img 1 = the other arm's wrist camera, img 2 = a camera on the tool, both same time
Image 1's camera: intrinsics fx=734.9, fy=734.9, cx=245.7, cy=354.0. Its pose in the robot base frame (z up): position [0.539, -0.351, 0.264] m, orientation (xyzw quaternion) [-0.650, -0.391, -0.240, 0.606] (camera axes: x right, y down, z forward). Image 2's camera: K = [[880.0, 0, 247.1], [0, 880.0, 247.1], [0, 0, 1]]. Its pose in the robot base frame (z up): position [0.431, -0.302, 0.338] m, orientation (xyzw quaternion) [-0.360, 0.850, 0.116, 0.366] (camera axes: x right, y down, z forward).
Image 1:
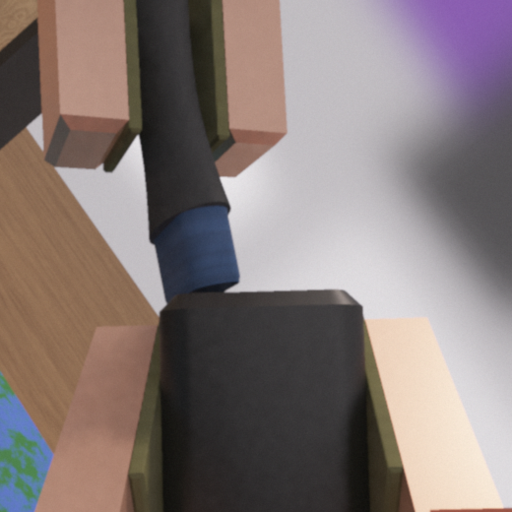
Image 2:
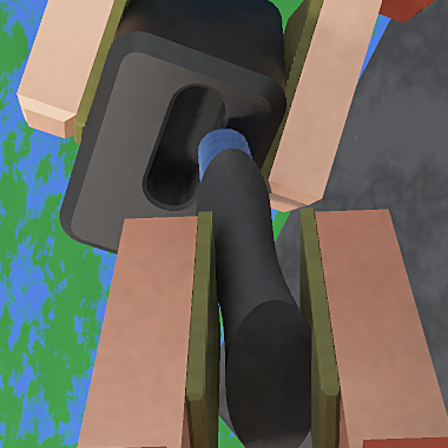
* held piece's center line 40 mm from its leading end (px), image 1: (151, 37)
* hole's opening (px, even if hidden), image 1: (251, 302)

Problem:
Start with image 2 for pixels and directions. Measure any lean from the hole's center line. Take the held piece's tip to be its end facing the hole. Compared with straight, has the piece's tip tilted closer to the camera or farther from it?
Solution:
Closer to the camera.

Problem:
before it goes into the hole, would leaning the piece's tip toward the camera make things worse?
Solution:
yes
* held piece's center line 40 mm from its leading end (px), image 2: (269, 366)
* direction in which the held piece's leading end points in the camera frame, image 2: [-0.15, -0.57, 0.81]
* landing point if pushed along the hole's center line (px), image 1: (202, 305)
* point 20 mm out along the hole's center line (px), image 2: (172, 218)
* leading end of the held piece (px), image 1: (202, 295)
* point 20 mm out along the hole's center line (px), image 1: (247, 166)
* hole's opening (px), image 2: (184, 150)

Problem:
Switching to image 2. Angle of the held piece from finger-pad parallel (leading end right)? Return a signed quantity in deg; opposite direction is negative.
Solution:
-8
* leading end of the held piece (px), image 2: (224, 185)
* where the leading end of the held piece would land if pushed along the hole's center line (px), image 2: (225, 180)
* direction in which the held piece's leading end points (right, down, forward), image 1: [0.20, 0.98, -0.04]

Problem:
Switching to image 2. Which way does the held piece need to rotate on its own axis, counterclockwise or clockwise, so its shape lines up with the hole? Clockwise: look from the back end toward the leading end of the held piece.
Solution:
clockwise

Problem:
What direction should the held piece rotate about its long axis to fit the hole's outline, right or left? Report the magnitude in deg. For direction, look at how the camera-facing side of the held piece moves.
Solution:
right, 23°
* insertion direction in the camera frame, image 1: [0.03, 1.00, -0.05]

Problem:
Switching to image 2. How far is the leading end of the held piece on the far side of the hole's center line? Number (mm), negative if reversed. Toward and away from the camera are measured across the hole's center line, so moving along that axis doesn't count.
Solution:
+4.3

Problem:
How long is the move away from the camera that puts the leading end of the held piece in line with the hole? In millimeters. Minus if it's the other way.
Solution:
-4.3

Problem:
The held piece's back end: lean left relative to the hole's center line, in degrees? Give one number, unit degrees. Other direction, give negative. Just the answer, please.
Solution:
-10

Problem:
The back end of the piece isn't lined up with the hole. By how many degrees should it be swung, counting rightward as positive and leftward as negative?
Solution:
-10°
